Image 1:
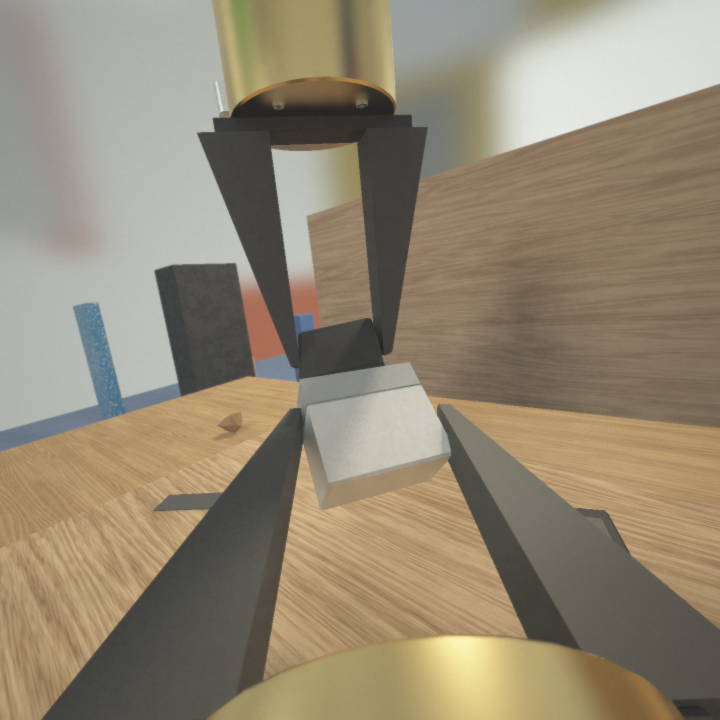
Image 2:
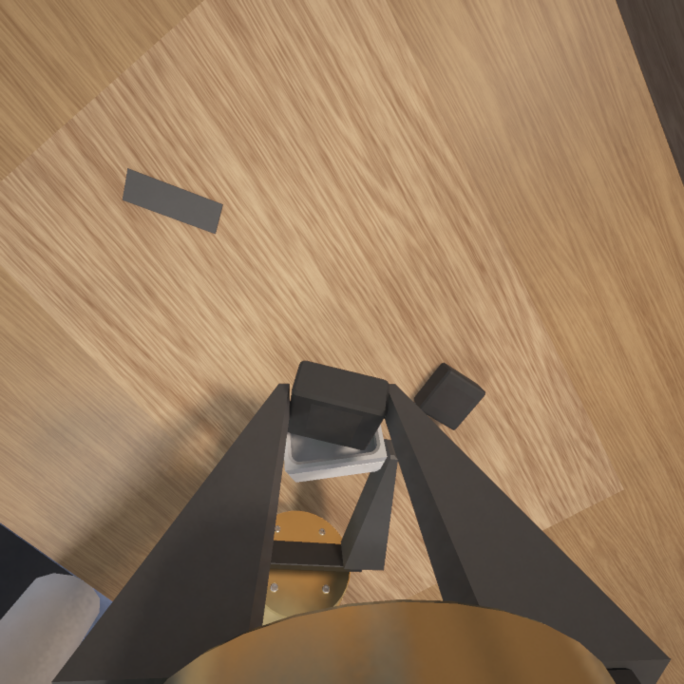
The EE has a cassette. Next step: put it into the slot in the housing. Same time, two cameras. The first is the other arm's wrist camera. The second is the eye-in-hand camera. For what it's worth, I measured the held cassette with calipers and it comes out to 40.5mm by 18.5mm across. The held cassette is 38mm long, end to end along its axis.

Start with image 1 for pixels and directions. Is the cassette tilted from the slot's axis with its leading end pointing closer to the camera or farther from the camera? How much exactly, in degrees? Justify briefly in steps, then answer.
Leading end at [344, 385]
30 mm back along its center line: [338, 345]
If it were straight, that would be at [327, 339]
The difference has a component of 8.2 px farther from the camera
At about 1.17 px/mm, that's 8.2 / 1.17 = 7.0 mm
Its tail end leans asin(7.0 / 30) = 13° that way, so its leading end points closer to the camera
=> Closer, 13°
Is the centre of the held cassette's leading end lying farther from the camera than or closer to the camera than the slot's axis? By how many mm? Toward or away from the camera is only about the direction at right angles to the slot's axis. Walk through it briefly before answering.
Image 1: leading end at [344, 385], slot at [351, 389]
Image 2: leading end at [328, 426], slot at [332, 434]
Let g be the gap along the axis, d the offset away from image 1's camera, and s the offset to the right in image 1
s ≈ -2.5 mm
In image 1 it looks 2.6 mm out along the axis: 0.87 g - 0.5 d = 2.6
In image 2 it looks 4.4 mm out along the axis: 0.24 g + 0.91 d - 0.33 s = 4.4
Solving: g = 4.6 mm, d = 2.7 mm
=> Farther, 2.7 mm
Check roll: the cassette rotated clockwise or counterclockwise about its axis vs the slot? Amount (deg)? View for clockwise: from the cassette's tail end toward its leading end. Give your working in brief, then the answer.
Across its leading end, its midline runs from [305, 393] to [383, 377]
Matched to the slot, that would run from [304, 385] to [383, 385]
So it's rolled about 18° clockwise
=> Clockwise, 18°
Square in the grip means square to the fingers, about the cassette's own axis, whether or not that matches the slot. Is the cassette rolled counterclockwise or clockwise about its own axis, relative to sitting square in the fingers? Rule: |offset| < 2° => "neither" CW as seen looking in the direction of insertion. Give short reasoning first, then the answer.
Across its leading end, its midline runs from [305, 393] to [383, 377]
Square in the fingers, that would run from [304, 388] to [383, 382]
So it's rolled about 11° clockwise
=> Clockwise
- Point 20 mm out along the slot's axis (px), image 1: [339, 355]
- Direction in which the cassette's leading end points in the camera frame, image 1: [0.12, 0.66, -0.74]
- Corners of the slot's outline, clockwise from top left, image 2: [288, 419], [370, 409], [378, 450], [291, 462]
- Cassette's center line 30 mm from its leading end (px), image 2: [339, 394]
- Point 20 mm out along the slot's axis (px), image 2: [331, 423]
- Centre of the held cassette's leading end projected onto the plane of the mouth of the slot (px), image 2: [329, 428]
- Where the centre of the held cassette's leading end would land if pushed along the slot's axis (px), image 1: [347, 393]
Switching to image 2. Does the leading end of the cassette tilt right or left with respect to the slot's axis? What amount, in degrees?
Left, 11°
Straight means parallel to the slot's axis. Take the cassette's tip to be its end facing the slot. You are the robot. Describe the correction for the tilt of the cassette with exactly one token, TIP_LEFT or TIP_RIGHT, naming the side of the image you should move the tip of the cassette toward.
TIP_RIGHT
